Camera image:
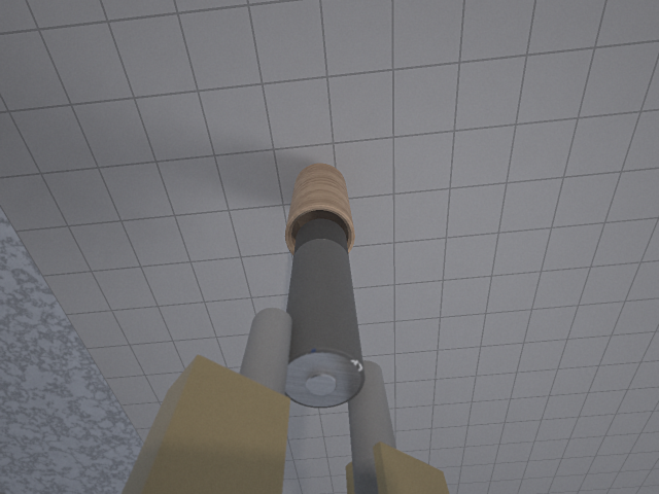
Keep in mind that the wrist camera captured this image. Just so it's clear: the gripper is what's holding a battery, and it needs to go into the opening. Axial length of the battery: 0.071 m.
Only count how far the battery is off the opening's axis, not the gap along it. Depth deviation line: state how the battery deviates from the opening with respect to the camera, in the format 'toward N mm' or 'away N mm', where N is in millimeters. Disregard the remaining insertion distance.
away 1.0 mm
